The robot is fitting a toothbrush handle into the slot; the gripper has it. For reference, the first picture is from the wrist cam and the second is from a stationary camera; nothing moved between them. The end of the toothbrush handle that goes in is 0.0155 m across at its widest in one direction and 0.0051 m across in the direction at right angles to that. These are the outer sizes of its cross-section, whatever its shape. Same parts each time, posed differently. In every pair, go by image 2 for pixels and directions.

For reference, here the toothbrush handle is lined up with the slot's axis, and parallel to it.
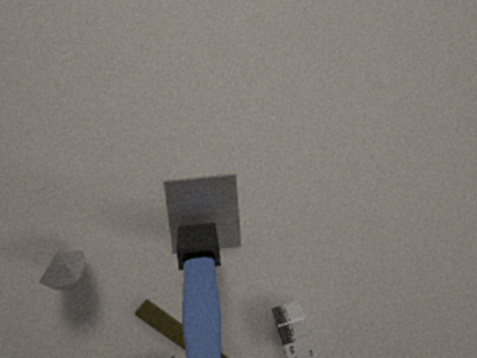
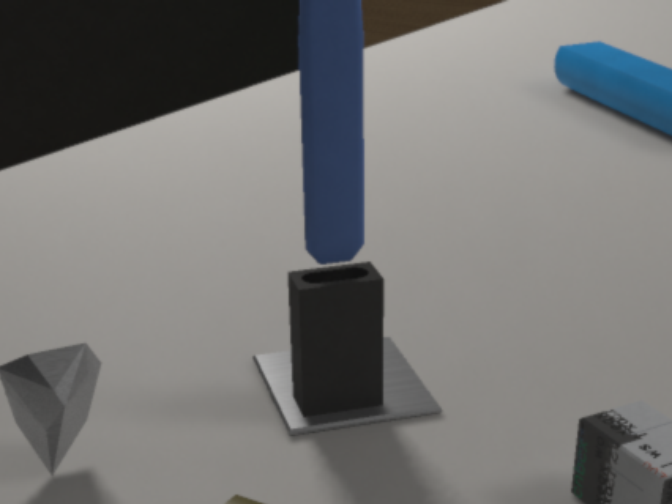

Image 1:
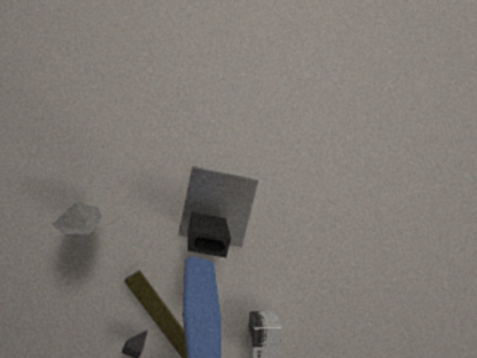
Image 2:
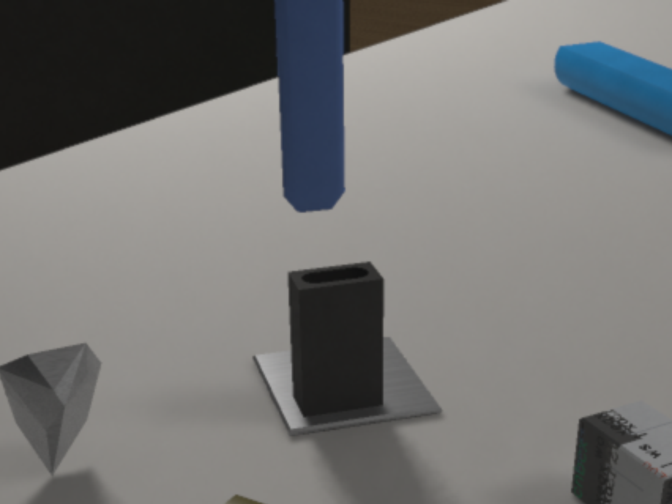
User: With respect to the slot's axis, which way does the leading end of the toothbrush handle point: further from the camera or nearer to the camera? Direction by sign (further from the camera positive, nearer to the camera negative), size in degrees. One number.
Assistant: 0
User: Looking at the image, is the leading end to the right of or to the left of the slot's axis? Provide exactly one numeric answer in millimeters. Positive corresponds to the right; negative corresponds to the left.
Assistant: -4.9
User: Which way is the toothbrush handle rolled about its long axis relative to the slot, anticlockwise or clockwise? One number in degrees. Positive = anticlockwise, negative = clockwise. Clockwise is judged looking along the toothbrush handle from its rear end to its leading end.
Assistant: -2
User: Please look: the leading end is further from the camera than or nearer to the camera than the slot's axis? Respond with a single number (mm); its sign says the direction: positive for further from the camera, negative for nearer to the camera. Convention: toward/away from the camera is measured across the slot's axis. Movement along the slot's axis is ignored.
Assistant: -3.8
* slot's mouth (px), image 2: x=335, y=275
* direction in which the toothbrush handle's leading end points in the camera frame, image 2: [0.03, 0.84, 0.54]

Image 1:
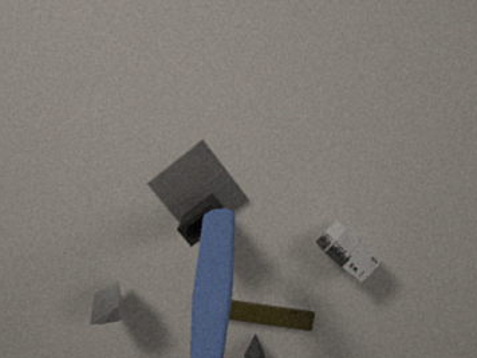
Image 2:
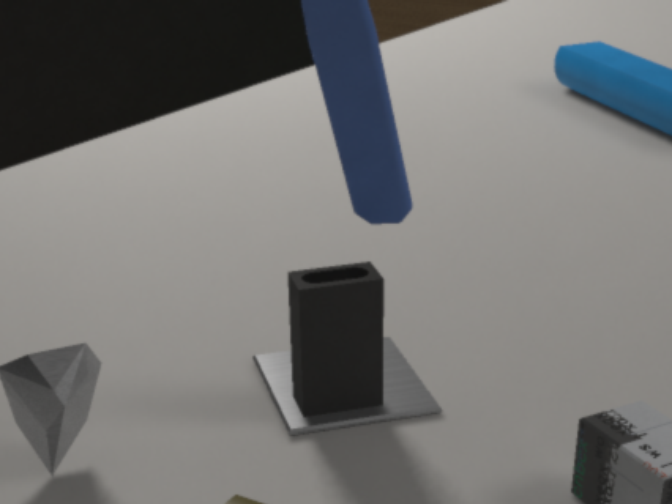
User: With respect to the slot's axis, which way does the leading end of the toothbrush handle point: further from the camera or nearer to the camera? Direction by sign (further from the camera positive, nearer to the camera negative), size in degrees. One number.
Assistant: 21
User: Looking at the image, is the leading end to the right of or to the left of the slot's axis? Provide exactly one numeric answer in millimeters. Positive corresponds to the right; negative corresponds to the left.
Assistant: 13.1
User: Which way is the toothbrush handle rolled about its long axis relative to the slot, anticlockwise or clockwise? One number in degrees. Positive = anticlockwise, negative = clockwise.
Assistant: -30
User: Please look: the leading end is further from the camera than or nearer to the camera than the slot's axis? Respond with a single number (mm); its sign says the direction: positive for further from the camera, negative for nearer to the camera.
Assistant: 5.7
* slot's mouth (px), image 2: x=335, y=275
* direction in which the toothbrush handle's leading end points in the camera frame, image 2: [0.22, 0.58, 0.79]

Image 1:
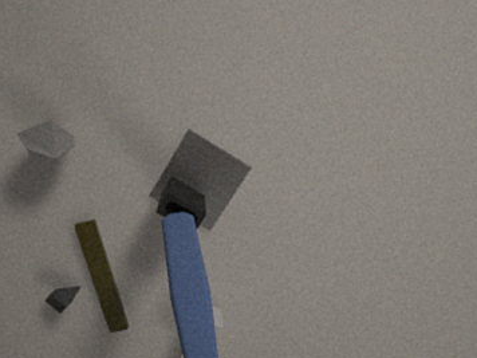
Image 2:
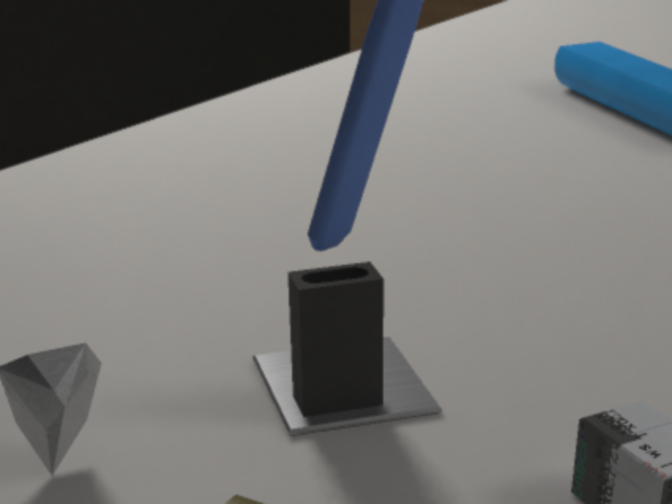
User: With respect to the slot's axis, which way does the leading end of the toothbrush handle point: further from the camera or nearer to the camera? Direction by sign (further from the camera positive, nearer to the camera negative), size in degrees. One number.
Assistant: 6
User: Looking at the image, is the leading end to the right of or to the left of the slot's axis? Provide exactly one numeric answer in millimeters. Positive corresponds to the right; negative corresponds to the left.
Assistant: -2.4
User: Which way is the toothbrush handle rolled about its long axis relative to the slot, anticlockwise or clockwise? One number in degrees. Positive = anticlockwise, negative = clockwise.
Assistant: 37
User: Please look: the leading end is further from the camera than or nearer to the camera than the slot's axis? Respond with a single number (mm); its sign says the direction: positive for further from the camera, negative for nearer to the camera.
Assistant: -0.2
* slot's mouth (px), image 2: x=335, y=275
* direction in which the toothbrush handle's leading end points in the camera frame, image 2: [-0.26, 0.75, 0.60]

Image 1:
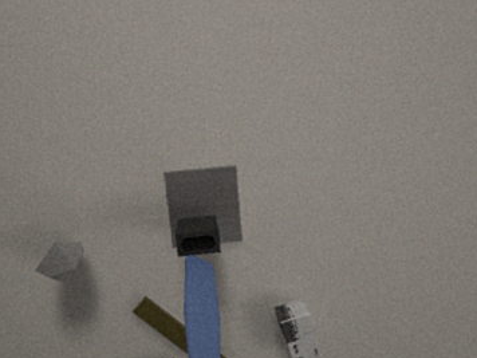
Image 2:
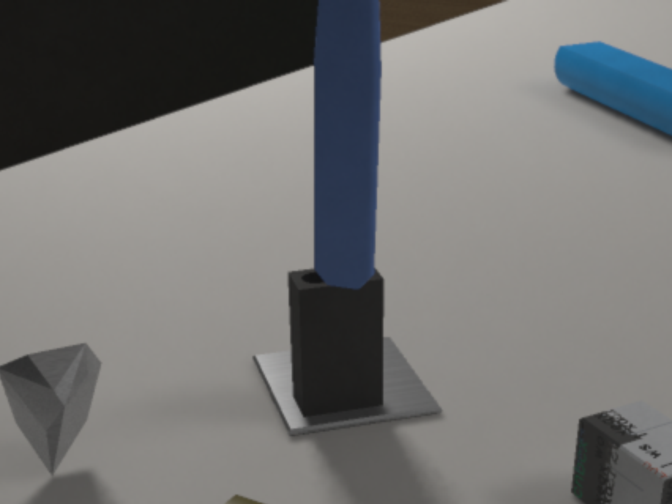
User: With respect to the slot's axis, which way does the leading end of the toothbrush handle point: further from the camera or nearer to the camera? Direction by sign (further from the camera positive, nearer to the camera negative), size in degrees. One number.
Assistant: 5
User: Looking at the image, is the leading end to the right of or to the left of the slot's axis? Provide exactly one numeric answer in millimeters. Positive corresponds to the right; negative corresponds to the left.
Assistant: 2.1
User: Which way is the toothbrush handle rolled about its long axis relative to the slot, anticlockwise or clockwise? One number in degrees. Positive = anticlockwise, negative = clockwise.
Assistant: -31
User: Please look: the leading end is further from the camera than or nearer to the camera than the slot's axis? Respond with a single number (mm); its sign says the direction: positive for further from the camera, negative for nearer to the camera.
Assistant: -8.8
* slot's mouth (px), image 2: x=335, y=275
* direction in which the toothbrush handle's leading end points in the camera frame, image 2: [0.00, 0.79, 0.62]
